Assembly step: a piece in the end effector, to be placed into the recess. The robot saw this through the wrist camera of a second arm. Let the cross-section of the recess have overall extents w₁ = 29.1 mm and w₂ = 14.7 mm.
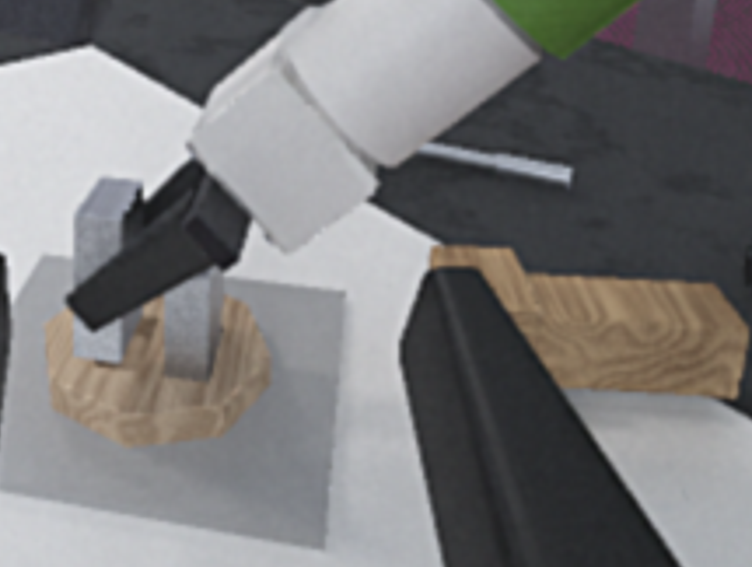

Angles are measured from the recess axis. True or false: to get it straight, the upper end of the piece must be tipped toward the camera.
True
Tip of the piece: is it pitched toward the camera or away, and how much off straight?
Toward, 4°
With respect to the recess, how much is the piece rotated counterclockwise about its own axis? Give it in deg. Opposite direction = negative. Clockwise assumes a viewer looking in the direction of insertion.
0
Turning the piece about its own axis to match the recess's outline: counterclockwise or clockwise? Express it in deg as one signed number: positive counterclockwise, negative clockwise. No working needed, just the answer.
0
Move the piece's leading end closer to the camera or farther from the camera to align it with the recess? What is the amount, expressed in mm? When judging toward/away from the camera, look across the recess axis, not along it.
Farther, 21.2 mm
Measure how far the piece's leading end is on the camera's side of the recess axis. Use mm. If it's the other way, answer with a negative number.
+21.2
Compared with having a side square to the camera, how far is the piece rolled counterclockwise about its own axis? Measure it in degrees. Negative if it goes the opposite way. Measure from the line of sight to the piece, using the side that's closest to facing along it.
-15
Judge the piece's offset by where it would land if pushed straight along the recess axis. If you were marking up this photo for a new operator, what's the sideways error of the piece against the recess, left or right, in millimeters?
Left, 5.4 mm
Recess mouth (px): [127, 341]
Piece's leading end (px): [110, 334]
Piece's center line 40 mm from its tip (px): [109, 209]
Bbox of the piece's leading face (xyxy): [74, 307, 143, 364]
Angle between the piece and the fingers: 46°
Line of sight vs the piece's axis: 59°
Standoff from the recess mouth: 17.6 mm
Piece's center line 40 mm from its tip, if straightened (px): [107, 214]
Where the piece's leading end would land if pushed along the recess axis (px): [111, 384]
